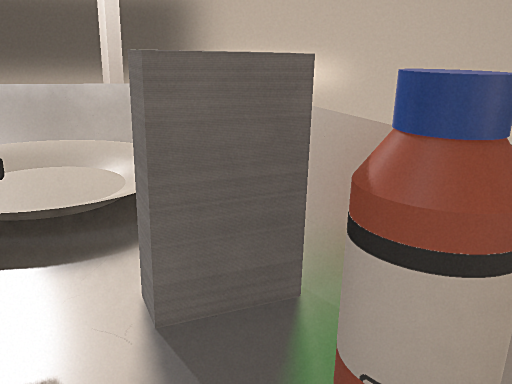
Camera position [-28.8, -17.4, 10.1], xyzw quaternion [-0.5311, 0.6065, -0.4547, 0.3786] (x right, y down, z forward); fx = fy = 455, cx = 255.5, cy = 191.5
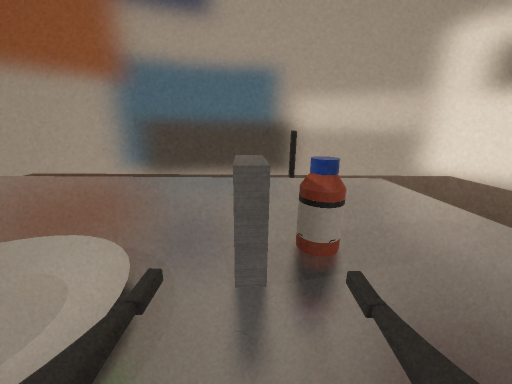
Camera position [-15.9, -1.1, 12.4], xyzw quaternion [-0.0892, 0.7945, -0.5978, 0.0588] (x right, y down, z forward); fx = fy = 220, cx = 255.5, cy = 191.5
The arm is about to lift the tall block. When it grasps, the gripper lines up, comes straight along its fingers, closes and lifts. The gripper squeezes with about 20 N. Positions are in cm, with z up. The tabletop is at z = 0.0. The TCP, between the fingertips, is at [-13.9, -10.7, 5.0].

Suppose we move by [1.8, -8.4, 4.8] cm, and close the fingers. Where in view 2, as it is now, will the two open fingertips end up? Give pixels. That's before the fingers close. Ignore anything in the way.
[198, 160] and [313, 162]

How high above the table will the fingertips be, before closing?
9.7 cm

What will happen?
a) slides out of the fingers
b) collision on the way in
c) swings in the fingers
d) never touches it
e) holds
e

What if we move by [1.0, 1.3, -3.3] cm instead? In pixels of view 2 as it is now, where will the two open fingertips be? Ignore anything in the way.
[136, 342] and [322, 344]

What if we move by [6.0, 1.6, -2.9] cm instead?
[52, 322] and [228, 324]

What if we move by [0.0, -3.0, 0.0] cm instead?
[191, 246] and [338, 248]

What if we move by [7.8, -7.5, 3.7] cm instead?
[131, 171] and [241, 173]

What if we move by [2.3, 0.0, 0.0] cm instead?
[125, 268] and [301, 270]

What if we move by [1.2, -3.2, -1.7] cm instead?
[177, 264] and [316, 266]

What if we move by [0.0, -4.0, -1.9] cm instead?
[199, 263] and [333, 264]
